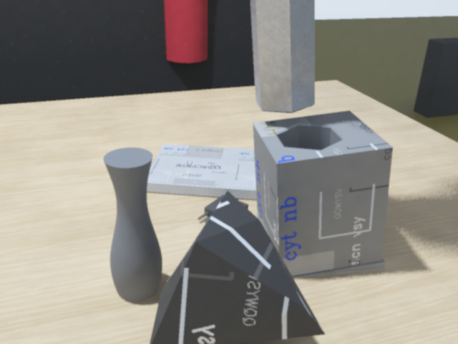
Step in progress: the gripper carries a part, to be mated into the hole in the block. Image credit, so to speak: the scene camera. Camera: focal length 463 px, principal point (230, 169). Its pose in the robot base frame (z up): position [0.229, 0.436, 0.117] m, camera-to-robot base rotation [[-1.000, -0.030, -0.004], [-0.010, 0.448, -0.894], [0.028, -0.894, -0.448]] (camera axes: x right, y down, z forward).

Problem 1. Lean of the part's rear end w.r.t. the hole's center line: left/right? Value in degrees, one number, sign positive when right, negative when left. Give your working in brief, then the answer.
Tip at (284, 104)
50 mm back along its center line: (282, 14)
If it were straight, that would be at (283, 15)
The difference has a component of 1.1 px left
At about 1.89 px/mm, that's 1.1 / 1.89 = 0.6 mm
Its rear end leans asin(0.6 / 50) = 1° that way, so its tip points right
Final answer: -1

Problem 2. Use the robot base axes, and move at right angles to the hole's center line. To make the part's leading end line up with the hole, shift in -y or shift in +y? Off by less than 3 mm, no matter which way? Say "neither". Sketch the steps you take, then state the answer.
Move right ≈ 13.4 mm, along [-0.99, 0.12, 0.09]
Move away from the camera ≈ -25.7 mm, along [-0.11, -0.99, 0.03]
y: 13.4 × 0.12 + -25.7 × -0.99 = 27.1 mm
Final answer: +y

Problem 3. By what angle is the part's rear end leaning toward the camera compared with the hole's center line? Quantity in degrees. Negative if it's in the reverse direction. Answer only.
-2

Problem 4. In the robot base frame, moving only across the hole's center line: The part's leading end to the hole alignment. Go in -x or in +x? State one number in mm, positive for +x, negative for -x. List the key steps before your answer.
Move right ≈ 13.4 mm, along [-0.99, 0.12, 0.09]
Move away from the camera ≈ -25.7 mm, along [-0.11, -0.99, 0.03]
x: 13.4 × -0.99 + -25.7 × -0.11 = -10.4 mm
Final answer: -10.4

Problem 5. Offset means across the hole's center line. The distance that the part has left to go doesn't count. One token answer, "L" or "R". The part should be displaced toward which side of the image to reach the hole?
R

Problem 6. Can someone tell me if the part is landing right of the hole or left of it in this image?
It's landing left of it.

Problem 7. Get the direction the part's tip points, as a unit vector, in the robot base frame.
[-0.11, 0.01, -0.99]

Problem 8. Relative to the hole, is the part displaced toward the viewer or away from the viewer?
Away from the viewer

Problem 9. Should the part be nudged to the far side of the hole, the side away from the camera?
No

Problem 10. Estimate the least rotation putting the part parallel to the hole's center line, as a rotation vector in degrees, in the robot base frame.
[-2, 0, 0]
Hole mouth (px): (308, 135)
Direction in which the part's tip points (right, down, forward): [0.08, 0.90, 0.43]
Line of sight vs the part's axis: 72°

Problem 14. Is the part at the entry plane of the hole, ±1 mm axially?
No
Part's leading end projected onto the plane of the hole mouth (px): (284, 118)
